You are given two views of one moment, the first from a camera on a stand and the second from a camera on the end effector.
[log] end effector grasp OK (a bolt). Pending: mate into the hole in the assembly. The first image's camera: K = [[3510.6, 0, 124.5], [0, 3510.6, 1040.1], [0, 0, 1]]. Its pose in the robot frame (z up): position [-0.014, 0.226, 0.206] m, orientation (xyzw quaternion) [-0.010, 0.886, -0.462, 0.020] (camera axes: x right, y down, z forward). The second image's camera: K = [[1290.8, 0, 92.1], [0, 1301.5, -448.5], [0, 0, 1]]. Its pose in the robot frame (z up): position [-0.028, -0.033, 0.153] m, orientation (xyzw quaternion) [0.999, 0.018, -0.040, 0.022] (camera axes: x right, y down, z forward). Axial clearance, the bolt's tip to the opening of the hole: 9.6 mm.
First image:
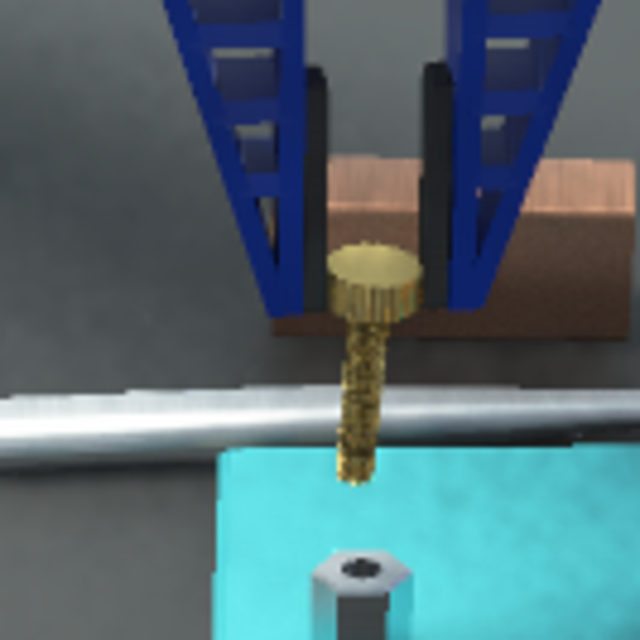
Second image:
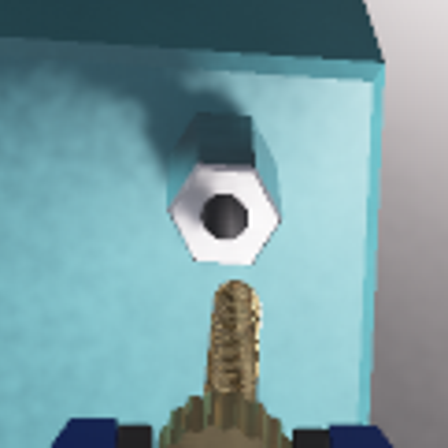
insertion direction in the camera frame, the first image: [0.03, 0.82, 0.57]
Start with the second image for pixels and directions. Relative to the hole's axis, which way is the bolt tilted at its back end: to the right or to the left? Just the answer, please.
left
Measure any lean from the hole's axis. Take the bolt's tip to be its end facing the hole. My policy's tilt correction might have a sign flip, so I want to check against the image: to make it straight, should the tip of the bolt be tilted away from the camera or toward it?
The tip should be tilted toward the camera.
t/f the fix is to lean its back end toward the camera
false
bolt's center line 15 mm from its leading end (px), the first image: (367, 342)
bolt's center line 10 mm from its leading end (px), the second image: (231, 376)
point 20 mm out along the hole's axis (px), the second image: (230, 365)
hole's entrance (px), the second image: (224, 217)
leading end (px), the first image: (354, 476)
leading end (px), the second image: (236, 302)
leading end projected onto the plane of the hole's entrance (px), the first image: (353, 561)
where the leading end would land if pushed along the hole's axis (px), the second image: (233, 236)
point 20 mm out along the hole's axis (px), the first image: (364, 388)
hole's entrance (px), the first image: (362, 568)
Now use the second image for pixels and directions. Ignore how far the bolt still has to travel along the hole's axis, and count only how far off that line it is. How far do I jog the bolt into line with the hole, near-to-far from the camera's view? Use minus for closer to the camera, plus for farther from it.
-1.8 mm
